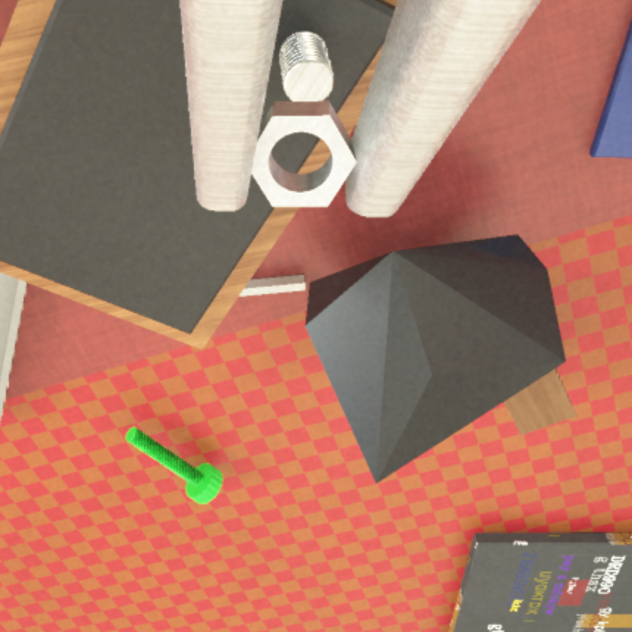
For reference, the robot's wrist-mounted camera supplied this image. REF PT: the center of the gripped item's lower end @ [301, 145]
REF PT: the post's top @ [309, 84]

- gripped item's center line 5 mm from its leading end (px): [300, 157]
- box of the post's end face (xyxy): [284, 61, 333, 106]
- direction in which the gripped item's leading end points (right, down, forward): [0.14, -0.48, 0.87]
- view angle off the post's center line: 26°
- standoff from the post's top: 20.1 mm

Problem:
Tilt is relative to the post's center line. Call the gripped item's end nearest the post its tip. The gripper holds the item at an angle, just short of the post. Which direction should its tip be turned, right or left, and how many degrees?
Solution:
Left, 4 degrees

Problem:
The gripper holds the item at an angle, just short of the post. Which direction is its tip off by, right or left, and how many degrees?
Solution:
Right, 4 degrees

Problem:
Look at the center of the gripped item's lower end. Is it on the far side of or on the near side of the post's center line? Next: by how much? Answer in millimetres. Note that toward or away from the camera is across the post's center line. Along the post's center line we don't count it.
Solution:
near side, 1.0 mm

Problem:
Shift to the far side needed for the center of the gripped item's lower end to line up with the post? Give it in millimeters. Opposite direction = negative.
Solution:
1.0

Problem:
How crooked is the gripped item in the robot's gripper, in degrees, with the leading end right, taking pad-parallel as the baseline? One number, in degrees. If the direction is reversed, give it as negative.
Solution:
7

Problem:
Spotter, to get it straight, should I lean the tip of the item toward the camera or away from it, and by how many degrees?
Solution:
Toward the camera, 11°

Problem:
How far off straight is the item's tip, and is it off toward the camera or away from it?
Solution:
11°, away from the camera
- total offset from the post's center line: 3.0 mm
